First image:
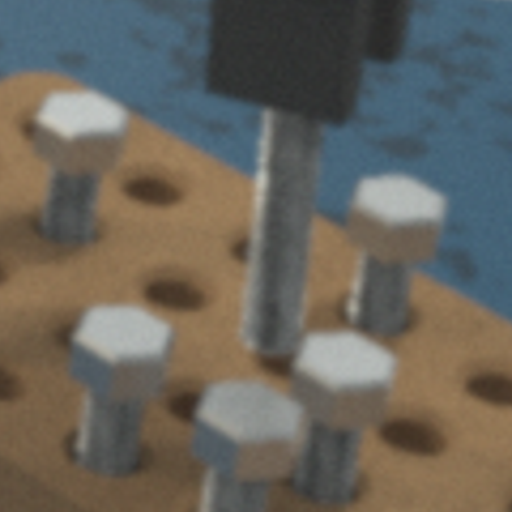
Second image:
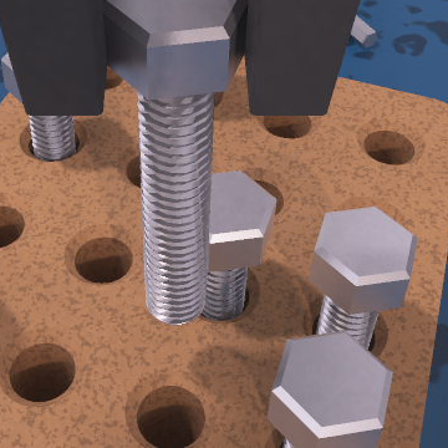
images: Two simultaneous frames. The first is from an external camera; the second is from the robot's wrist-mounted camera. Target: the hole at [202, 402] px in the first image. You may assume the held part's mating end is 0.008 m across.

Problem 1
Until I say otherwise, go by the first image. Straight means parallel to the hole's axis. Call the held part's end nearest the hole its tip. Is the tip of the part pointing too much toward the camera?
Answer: Yes
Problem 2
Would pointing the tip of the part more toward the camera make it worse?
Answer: Yes
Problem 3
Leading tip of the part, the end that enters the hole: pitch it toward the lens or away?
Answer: Away
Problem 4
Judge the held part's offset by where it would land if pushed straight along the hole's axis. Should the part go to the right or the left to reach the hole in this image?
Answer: The left
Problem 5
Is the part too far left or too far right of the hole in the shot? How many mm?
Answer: Right, 7.6 mm
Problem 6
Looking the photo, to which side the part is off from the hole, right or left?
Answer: Right
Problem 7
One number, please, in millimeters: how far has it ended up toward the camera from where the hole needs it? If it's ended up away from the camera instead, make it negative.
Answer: +2.5 mm
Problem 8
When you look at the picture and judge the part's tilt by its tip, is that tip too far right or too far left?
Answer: The tip is too far right.
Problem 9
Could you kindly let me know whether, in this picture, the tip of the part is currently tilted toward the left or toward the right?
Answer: The tip is tilted toward the right.
